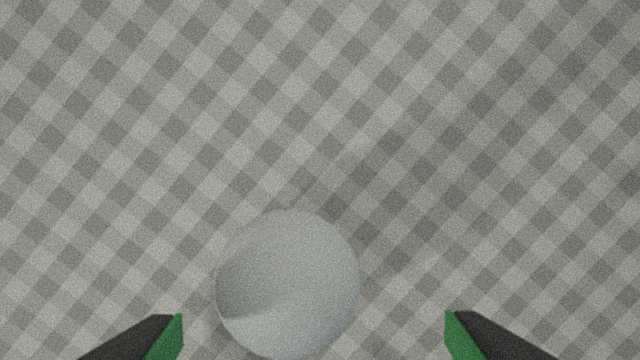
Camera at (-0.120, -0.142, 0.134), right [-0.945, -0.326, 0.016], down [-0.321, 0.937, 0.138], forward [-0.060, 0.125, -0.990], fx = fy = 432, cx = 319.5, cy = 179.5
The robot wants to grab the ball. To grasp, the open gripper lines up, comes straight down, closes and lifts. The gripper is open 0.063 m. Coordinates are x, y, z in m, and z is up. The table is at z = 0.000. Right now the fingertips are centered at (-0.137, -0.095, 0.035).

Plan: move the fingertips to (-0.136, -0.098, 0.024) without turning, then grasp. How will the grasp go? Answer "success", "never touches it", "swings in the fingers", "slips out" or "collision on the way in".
success

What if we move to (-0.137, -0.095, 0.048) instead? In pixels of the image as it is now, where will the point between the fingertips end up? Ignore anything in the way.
(314, 356)
